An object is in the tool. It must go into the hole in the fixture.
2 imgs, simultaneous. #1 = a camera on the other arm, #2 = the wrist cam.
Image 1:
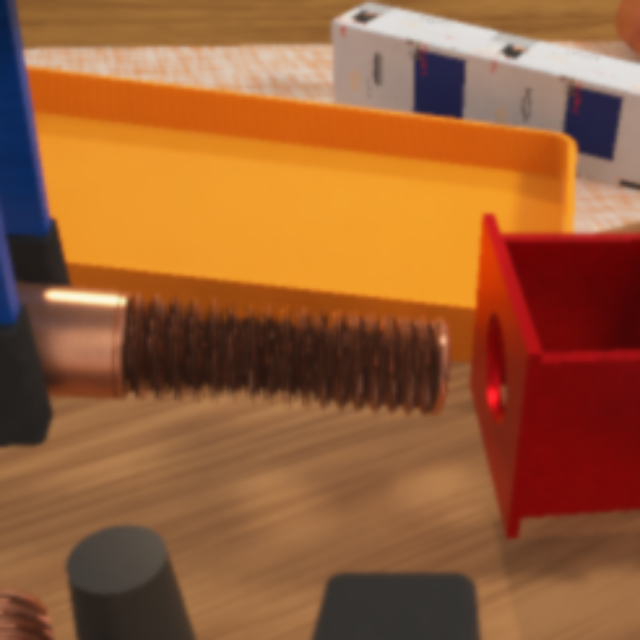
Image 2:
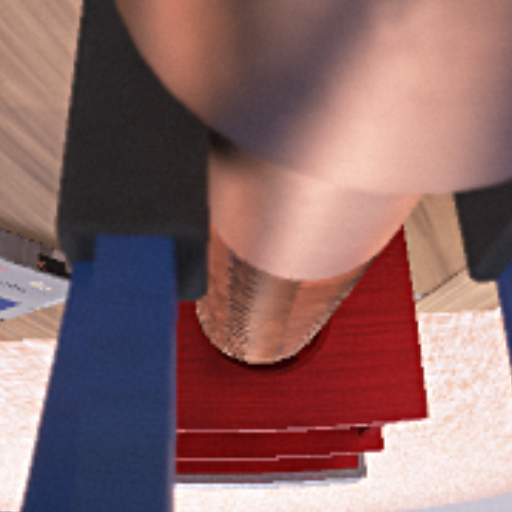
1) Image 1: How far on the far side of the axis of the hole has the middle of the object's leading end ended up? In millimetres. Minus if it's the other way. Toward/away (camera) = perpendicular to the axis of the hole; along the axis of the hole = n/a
-2.6
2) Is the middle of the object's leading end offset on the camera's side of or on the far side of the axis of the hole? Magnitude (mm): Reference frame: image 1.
Camera's side, 2.6 mm
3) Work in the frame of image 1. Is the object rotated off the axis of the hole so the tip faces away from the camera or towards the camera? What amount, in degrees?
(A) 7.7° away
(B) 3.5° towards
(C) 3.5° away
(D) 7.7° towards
C
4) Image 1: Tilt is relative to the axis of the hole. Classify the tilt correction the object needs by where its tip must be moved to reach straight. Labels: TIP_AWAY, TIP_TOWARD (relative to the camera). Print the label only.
TIP_TOWARD
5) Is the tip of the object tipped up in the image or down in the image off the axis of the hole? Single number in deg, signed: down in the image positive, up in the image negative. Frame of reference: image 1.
5.9
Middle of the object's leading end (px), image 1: (440, 367)
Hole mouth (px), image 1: (495, 368)
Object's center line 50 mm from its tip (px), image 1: (167, 348)
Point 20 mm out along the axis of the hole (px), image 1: (395, 371)
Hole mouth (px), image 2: (264, 315)
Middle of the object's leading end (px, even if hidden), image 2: (258, 305)
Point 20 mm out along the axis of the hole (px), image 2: (274, 276)
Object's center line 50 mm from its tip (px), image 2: (297, 207)
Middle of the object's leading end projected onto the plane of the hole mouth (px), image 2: (254, 325)
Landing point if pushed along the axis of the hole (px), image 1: (497, 365)
